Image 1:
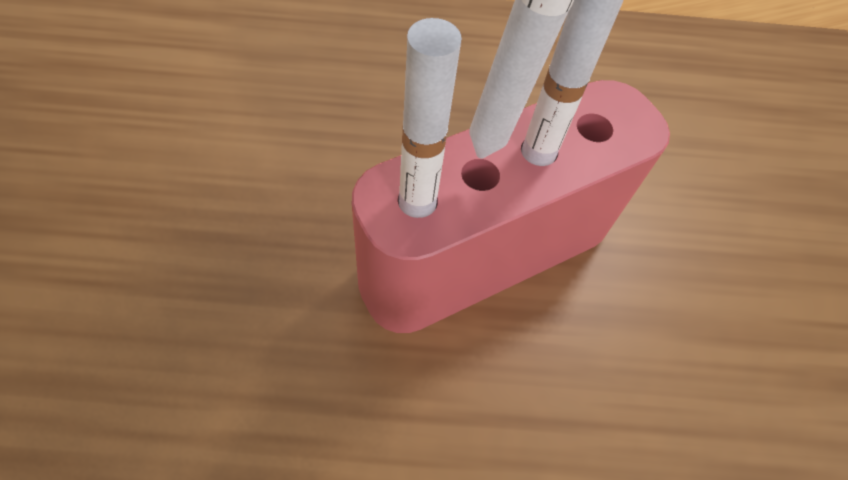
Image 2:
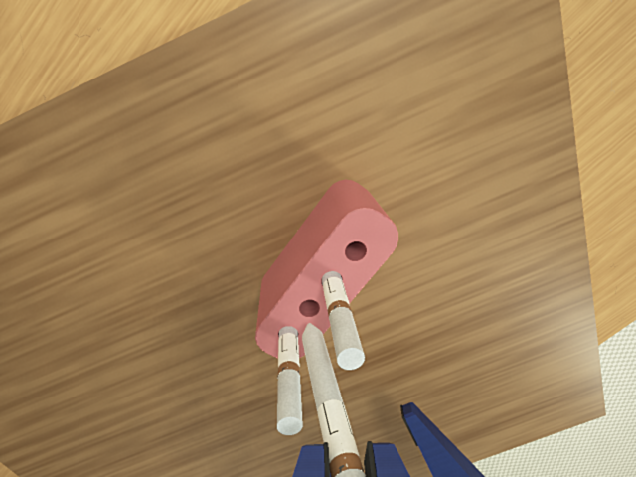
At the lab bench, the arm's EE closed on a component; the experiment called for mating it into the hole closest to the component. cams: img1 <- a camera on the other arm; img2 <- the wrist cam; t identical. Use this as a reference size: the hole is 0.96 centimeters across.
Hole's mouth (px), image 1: (480, 174)
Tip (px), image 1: (480, 154)
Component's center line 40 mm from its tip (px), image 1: (535, 19)
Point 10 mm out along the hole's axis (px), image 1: (487, 149)
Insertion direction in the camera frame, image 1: [-0.05, 0.49, 0.87]
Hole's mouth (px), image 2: (309, 308)
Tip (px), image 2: (309, 325)
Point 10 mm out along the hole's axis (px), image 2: (311, 321)
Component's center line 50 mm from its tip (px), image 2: (334, 423)
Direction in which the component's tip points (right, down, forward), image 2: [-0.18, -0.39, 0.90]
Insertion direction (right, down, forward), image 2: [-0.09, -0.39, 0.91]
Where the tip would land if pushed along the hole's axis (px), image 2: (308, 312)
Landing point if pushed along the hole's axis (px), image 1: (474, 179)
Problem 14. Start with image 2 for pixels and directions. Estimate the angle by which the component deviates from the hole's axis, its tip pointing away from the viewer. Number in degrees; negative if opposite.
0
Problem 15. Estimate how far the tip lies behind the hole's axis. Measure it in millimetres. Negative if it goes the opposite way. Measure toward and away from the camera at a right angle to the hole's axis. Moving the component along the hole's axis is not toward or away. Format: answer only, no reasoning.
1.8
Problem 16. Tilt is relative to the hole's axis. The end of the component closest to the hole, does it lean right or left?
It leans left.
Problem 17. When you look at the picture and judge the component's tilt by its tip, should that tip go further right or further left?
The tip should go further right.
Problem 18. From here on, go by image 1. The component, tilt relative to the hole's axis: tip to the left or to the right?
Left
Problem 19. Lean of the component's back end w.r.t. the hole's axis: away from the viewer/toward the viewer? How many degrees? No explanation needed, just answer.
Toward, 1°
